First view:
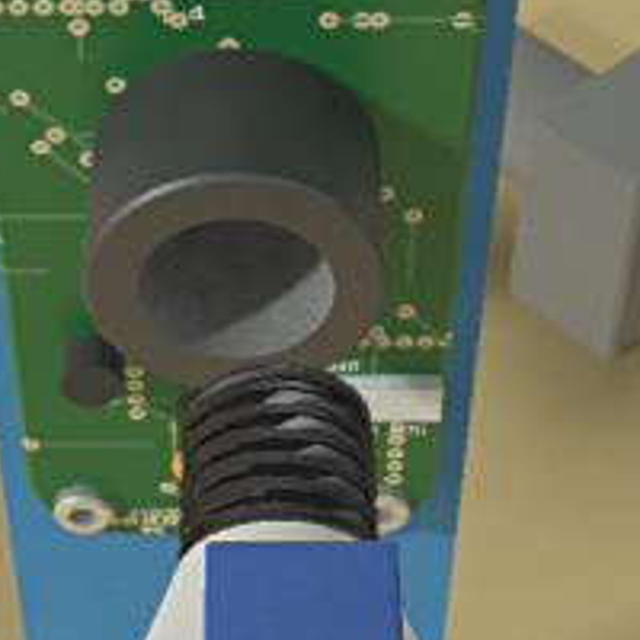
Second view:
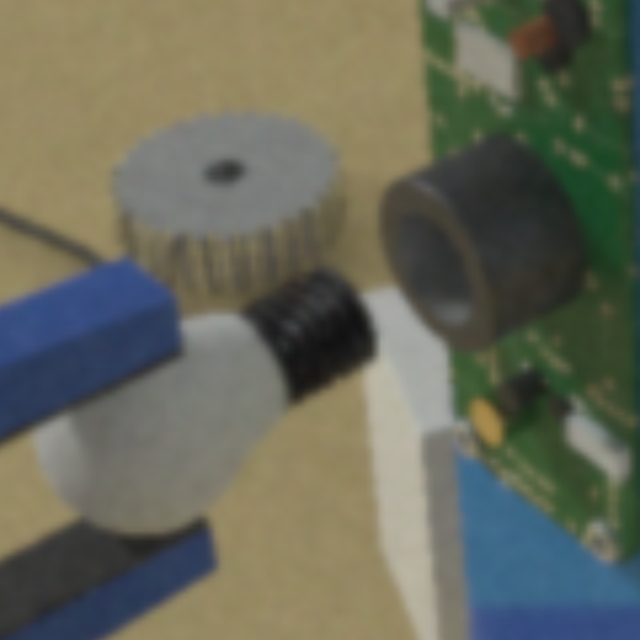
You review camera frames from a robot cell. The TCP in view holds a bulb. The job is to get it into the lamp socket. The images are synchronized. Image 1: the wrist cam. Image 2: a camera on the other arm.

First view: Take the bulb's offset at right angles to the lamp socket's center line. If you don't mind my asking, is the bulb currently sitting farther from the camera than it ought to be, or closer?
closer

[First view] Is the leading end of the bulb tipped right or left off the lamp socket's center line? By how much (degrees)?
0.0°
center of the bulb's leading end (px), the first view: (277, 420)
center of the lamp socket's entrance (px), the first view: (235, 290)
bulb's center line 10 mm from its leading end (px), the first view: (279, 534)
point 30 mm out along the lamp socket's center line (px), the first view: (233, 605)
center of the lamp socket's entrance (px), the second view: (433, 267)
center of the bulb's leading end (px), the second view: (346, 314)
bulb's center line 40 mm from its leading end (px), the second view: (63, 470)
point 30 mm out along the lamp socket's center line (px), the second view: (234, 368)
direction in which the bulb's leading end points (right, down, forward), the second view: [0.77, -0.44, 0.46]
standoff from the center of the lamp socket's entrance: 15 mm
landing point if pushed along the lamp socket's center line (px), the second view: (448, 262)
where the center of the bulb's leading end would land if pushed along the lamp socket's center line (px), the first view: (275, 269)
